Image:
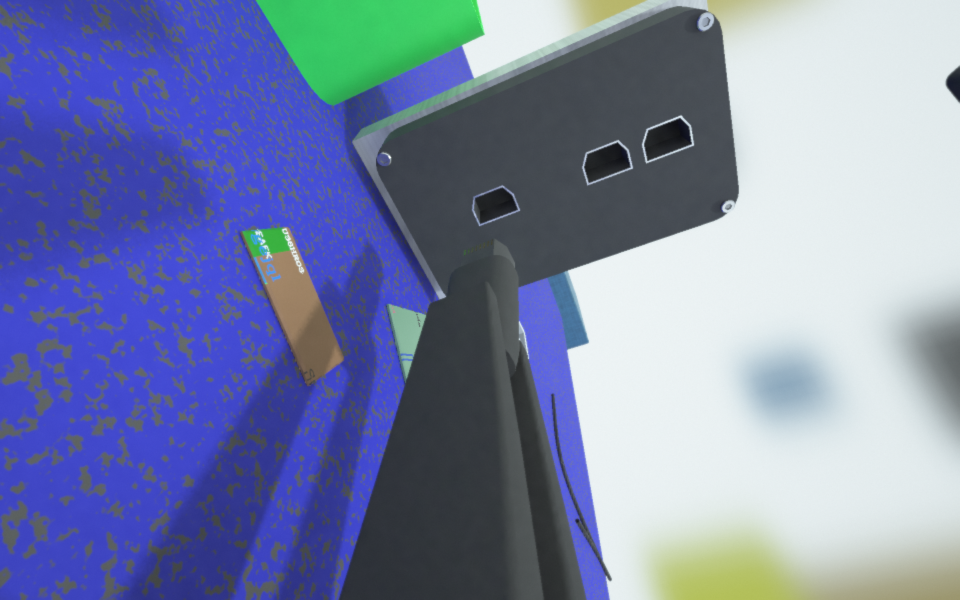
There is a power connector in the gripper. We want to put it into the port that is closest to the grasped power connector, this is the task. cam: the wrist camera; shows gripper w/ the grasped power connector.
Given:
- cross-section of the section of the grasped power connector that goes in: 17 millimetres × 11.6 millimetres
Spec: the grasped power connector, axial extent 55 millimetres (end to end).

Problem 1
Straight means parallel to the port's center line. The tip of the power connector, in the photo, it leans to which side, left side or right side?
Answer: right
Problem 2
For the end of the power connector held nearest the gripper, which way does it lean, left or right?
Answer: left
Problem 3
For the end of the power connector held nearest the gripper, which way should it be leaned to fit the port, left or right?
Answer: right
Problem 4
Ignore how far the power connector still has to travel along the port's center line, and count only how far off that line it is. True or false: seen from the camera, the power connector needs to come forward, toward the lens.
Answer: True
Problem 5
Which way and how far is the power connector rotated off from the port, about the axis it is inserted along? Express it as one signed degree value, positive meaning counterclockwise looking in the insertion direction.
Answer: +3°
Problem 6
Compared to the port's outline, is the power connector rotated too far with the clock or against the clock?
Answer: against
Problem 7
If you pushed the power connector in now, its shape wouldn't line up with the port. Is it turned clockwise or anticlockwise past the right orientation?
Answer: It's turned anticlockwise past it.
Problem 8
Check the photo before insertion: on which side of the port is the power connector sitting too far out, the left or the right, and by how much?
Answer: The left, 3.9 mm
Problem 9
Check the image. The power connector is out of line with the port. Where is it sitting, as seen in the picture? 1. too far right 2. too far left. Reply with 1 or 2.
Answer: 2
